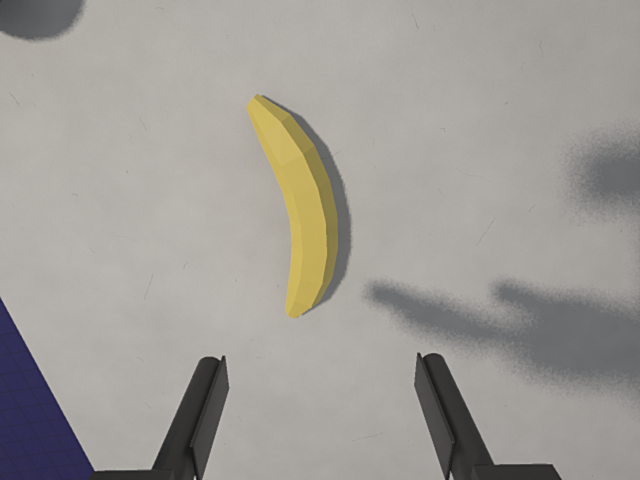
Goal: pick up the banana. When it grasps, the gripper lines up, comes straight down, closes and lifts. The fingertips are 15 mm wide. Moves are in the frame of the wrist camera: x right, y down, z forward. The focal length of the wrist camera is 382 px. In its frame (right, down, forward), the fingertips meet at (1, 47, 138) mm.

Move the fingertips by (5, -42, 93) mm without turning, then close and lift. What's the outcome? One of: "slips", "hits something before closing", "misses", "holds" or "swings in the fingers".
holds

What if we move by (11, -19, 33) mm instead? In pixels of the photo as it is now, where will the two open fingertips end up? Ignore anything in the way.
(270, 303) and (421, 301)

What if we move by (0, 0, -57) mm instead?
(163, 463) and (481, 459)

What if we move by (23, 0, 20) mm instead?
(295, 355) and (459, 353)

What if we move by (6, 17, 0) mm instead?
(243, 418) and (431, 415)
